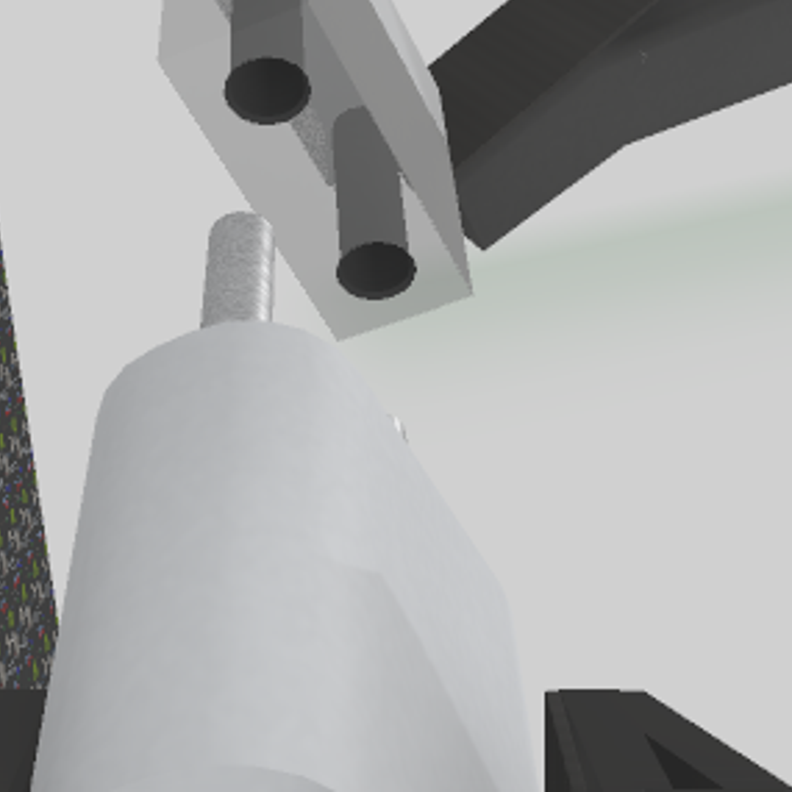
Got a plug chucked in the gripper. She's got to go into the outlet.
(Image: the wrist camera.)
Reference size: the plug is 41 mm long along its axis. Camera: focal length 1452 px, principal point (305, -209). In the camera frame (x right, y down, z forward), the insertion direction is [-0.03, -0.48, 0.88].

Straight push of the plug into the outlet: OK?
Not yet. Swing the plug's rear end 7° to the far side, pivoting on its leading end. Twist it 4° clockwise, as seen from its rear end. Move the plug 1.5 mm right and 5.5 mm to the near side. Then push it straight in.
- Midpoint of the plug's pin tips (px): (310, 335)
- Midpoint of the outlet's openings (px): (324, 185)
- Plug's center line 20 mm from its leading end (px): (311, 591)
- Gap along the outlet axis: 8.4 mm
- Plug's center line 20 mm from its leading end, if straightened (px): (322, 623)
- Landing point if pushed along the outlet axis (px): (306, 242)
